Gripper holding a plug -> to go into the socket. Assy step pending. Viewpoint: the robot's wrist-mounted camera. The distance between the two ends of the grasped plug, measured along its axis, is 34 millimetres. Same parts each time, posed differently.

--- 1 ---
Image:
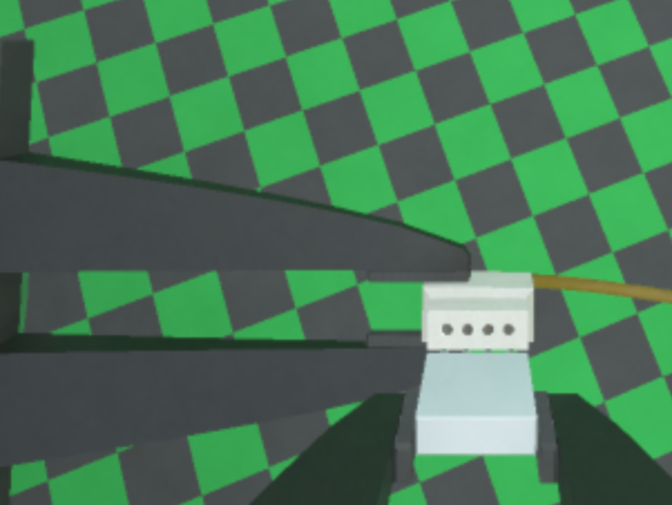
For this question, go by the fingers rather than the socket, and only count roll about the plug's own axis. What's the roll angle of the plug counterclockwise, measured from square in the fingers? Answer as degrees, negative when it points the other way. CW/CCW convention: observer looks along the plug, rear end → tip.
0

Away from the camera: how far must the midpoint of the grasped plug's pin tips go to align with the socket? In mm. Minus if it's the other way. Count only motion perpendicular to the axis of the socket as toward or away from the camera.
0.0

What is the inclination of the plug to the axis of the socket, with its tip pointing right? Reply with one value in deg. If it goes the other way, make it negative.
0

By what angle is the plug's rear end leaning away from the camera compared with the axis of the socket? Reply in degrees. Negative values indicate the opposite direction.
0

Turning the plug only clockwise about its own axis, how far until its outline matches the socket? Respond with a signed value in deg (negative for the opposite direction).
0
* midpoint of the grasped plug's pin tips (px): (477,352)
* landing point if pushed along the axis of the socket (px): (477,330)

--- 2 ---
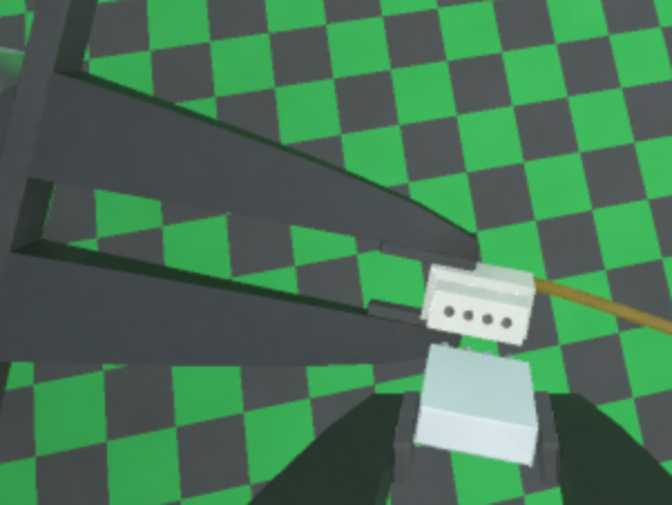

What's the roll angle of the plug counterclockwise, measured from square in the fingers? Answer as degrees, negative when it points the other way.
-11

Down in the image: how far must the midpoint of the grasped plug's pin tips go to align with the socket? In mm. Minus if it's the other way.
-0.2

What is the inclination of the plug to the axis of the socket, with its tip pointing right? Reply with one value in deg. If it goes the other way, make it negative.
0

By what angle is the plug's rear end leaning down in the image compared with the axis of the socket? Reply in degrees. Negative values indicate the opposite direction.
0

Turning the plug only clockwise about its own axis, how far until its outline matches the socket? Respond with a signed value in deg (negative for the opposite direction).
0
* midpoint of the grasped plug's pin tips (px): (477,352)
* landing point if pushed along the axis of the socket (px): (477,318)

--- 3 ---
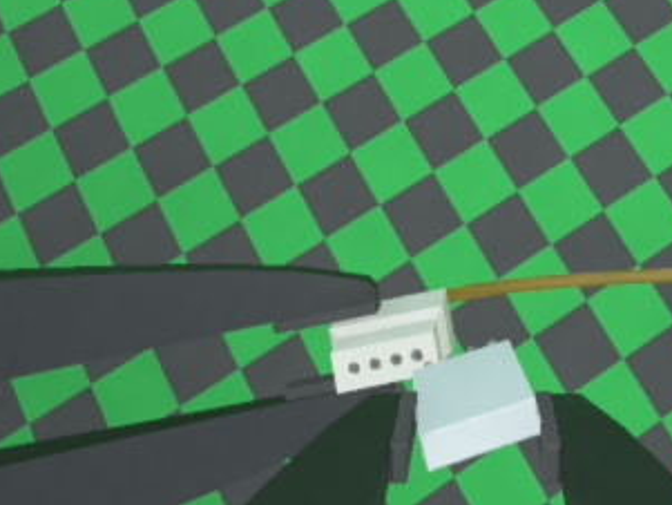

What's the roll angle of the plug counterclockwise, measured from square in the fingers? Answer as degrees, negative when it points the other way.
16

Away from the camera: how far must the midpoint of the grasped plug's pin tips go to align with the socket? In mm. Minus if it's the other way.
5.6

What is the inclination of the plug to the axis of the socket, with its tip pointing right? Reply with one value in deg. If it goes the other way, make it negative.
-6

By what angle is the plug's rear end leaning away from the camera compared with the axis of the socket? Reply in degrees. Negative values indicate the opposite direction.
-2

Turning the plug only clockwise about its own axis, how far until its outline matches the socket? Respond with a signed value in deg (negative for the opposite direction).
4
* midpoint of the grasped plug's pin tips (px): (460,354)
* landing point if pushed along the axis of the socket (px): (461,340)

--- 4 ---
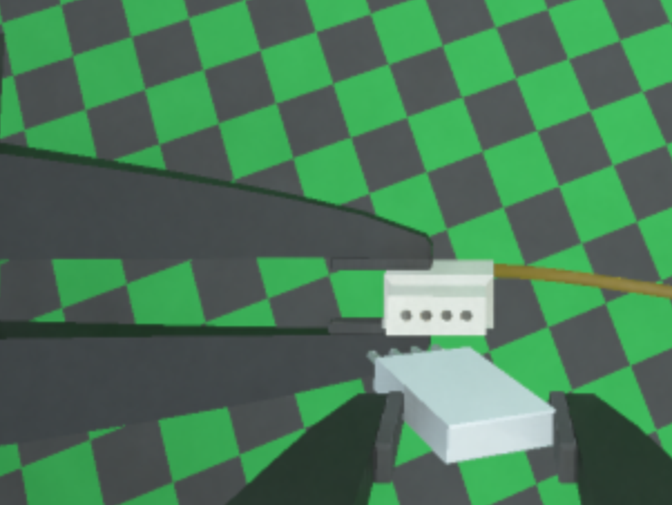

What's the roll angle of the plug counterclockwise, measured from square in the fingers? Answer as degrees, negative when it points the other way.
-2

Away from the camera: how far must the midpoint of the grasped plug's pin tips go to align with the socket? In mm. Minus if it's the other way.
-1.5

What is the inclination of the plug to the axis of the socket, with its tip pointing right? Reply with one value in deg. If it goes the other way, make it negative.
-26

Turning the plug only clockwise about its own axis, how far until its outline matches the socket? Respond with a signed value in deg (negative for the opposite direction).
-2
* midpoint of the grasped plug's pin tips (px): (403,351)
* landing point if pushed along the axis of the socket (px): (412,320)

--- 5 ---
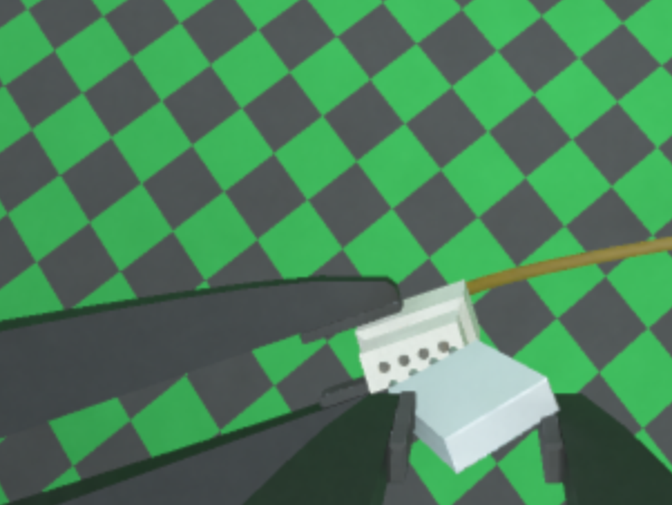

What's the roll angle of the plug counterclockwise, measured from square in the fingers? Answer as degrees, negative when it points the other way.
24

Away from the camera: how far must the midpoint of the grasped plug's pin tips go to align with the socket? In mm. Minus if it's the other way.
2.5

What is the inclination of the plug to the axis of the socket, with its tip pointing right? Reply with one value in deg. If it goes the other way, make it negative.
-19

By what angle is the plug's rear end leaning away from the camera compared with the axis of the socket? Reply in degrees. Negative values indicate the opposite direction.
-9

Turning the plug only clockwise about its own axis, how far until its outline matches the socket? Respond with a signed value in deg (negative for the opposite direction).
4
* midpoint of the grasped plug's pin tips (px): (423,367)
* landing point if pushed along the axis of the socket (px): (427,344)

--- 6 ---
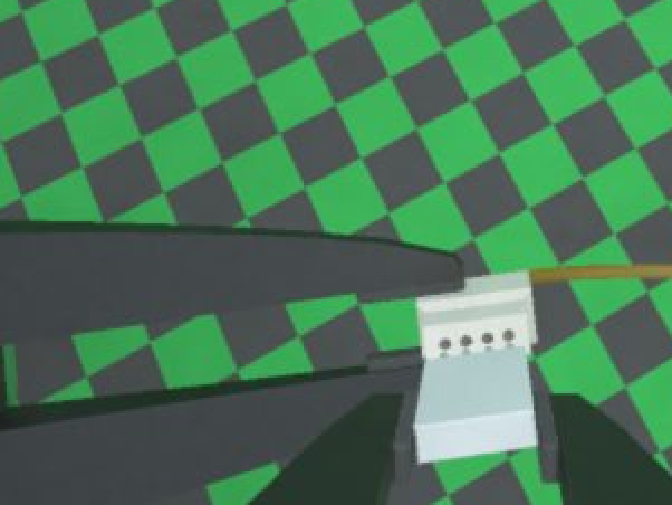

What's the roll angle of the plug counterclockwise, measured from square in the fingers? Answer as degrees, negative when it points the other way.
8

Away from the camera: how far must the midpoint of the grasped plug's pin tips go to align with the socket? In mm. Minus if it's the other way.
0.1

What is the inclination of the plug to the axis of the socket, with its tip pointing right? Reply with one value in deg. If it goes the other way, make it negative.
0

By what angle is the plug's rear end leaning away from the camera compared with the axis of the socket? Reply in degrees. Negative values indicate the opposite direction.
0

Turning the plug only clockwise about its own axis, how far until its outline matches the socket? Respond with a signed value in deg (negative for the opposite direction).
0
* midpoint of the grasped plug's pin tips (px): (477,351)
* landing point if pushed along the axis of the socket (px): (477,339)

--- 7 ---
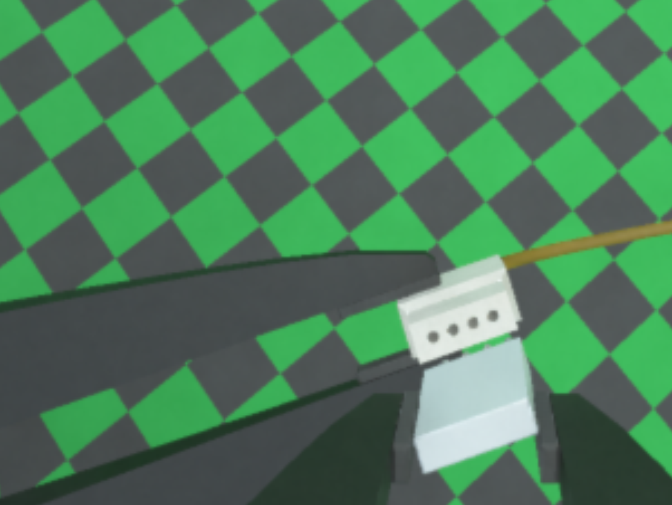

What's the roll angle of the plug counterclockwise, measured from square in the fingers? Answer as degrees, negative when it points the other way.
19

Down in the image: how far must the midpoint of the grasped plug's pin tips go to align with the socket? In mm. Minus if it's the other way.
-1.7

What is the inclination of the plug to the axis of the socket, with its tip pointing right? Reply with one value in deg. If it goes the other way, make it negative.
5

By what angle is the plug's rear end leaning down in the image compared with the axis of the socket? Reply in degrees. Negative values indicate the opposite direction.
1

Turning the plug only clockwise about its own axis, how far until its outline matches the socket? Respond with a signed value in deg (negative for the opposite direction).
1
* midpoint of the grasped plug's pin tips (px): (477,352)
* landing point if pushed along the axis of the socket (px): (473,337)
